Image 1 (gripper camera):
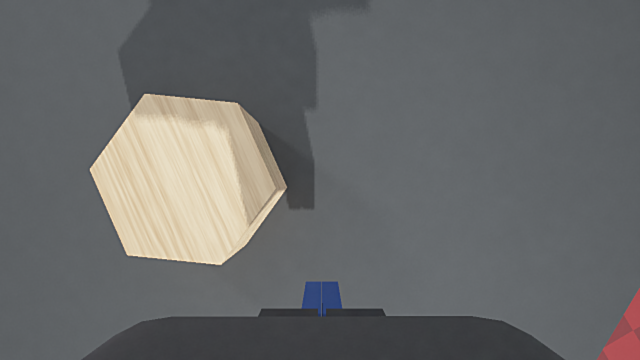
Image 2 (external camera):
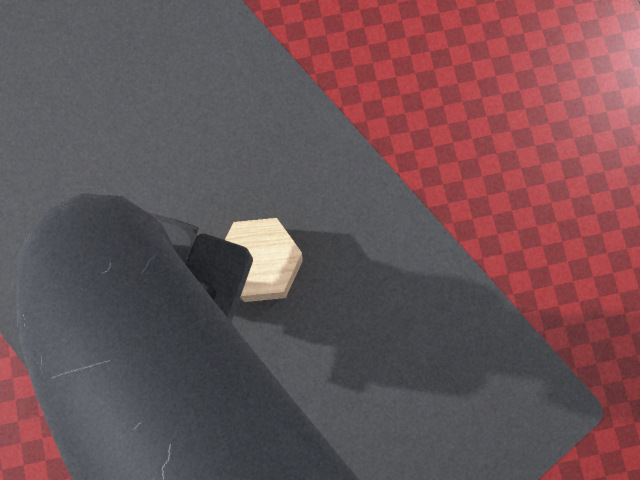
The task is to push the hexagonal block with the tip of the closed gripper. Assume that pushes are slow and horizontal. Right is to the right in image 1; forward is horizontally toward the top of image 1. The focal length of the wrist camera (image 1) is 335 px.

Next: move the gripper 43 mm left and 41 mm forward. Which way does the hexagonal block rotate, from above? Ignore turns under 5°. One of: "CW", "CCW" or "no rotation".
no rotation

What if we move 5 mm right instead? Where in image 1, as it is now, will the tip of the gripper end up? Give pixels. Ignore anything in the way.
[333, 309]

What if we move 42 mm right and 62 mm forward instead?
[430, 148]

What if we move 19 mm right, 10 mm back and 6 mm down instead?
[368, 327]

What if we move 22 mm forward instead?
[321, 249]
